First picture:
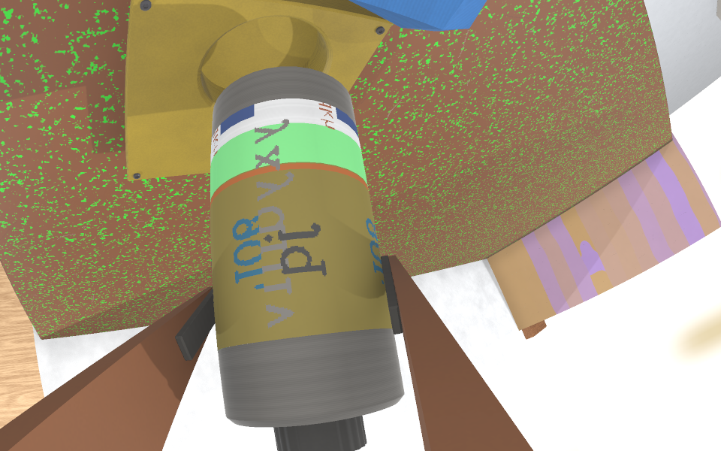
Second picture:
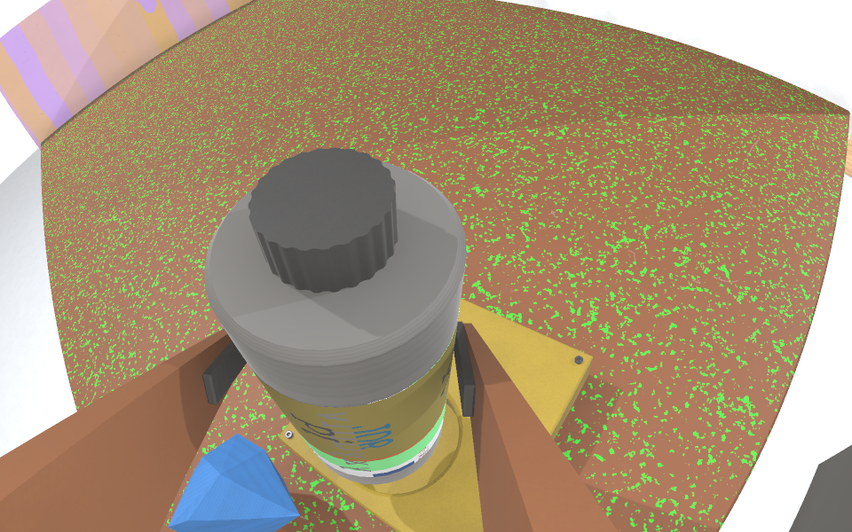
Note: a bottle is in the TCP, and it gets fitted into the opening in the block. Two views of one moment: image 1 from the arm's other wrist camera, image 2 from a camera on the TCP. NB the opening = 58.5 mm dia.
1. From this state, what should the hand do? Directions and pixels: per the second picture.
Tilt the bottle's back end 12° left, pivoting on its leading end. Shift the bottle 1 mm right and 4 mm up in the image. Then push it straight in.
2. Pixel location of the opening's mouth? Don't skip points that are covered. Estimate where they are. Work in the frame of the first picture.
(266, 72)
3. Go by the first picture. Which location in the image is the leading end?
(282, 111)
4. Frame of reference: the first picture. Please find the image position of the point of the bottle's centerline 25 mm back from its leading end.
(286, 165)
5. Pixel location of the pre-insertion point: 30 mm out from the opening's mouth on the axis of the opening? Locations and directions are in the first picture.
(283, 121)
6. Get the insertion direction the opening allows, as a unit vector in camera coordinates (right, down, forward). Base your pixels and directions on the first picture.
[-0.36, -0.88, 0.32]
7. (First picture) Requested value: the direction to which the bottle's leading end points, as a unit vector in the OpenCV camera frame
[-0.16, -0.93, 0.34]
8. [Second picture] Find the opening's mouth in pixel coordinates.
(395, 432)
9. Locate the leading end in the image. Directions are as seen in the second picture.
(374, 419)
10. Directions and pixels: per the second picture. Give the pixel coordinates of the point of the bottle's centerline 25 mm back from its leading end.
(368, 397)
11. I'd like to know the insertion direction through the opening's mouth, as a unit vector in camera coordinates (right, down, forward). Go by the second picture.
[0.19, 0.62, 0.76]
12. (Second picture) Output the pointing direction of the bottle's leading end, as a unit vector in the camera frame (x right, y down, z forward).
[-0.02, 0.62, 0.79]
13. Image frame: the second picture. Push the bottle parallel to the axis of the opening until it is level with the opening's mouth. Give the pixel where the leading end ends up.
(392, 440)
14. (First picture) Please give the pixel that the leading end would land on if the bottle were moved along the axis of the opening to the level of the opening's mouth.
(266, 65)
